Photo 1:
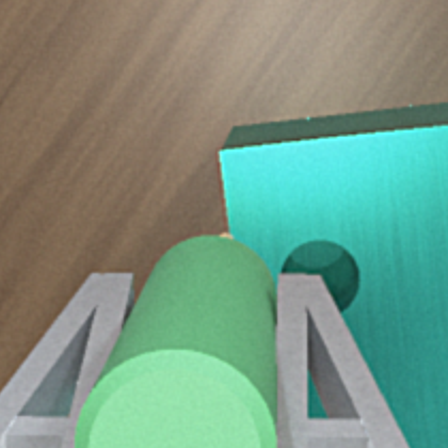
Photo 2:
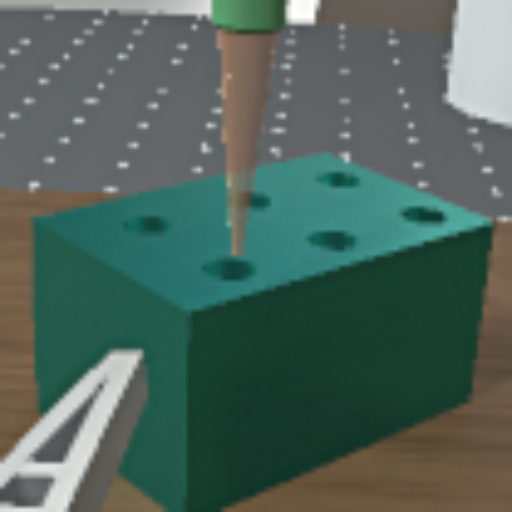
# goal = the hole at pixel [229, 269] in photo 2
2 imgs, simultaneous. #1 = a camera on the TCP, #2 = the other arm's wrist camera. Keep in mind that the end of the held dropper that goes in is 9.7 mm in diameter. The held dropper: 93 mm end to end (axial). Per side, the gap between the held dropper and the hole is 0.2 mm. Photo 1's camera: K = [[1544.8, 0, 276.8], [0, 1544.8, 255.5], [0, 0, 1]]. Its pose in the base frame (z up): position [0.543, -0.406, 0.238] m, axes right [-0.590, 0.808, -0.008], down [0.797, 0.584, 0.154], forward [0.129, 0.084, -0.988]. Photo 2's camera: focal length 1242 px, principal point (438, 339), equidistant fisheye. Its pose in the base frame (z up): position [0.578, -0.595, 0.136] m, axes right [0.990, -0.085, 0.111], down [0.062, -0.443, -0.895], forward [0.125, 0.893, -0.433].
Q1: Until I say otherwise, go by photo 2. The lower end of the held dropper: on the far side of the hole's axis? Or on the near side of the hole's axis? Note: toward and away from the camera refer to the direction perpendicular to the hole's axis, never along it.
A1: near side
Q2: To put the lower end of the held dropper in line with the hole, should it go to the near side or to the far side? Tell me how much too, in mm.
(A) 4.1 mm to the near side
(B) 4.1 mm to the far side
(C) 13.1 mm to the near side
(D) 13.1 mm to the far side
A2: D
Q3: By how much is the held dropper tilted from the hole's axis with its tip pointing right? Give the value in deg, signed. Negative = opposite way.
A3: +1
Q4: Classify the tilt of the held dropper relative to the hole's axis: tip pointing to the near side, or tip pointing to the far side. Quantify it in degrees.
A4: 0 degrees
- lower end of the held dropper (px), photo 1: (225, 240)
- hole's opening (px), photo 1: (320, 279)
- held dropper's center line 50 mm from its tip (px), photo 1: (206, 319)
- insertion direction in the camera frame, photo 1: [0.01, -0.15, 0.99]
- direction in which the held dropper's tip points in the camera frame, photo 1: [0.00, -0.15, 0.99]
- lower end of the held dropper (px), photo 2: (237, 253)
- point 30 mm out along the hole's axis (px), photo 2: (238, 113)
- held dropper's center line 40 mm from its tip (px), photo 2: (248, 26)
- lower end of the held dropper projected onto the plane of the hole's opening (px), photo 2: (235, 299)
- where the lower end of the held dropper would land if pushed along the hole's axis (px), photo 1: (228, 231)
